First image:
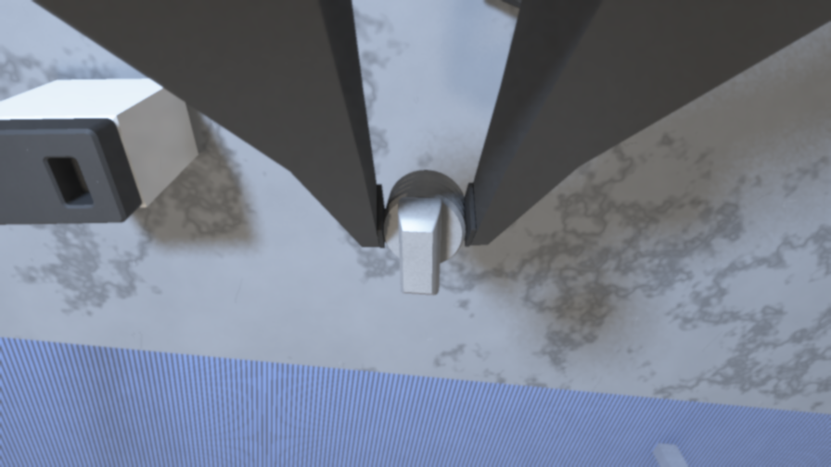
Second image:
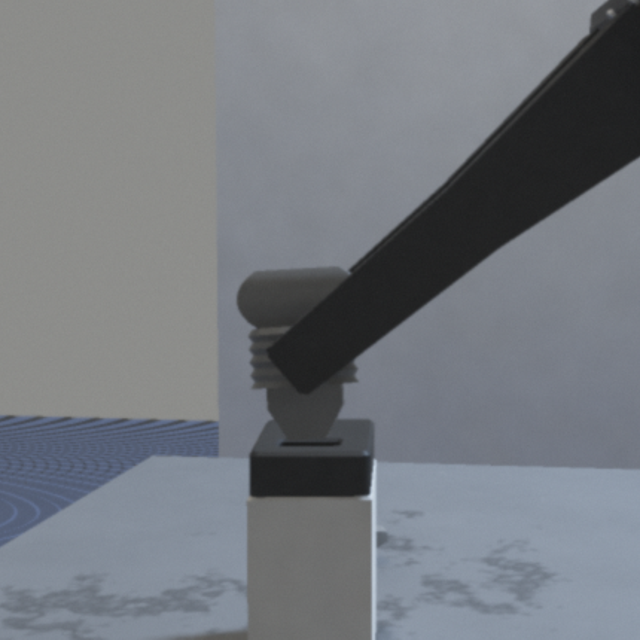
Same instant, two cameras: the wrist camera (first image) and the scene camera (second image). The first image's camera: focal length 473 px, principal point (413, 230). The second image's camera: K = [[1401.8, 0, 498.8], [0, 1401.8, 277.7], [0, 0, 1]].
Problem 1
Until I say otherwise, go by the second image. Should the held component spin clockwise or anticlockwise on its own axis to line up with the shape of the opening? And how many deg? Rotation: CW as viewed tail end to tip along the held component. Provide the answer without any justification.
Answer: 0.0°
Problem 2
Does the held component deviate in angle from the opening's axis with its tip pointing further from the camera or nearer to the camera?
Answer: Nearer
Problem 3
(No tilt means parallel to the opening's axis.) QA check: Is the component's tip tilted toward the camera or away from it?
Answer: The tip is tilted 7.9° toward the camera.
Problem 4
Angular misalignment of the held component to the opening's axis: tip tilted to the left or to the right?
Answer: Right
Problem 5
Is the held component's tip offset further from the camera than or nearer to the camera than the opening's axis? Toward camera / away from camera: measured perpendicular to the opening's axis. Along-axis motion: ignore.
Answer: Nearer
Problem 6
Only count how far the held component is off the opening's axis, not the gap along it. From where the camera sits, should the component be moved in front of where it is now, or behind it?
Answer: behind
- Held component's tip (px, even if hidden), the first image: (430, 187)
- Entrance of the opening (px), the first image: (69, 183)
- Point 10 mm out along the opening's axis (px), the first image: (53, 194)
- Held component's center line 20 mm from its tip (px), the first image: (424, 219)
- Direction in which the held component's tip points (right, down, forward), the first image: [0.11, -0.56, 0.82]
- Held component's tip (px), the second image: (308, 439)
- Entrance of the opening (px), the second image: (309, 442)
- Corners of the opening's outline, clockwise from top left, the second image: (280, 439), (340, 438), (338, 445), (277, 445)
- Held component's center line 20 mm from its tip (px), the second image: (303, 357)
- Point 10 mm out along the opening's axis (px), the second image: (309, 413)
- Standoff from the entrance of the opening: 29.3 mm
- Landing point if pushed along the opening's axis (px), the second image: (308, 556)
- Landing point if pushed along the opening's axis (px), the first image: (426, 154)
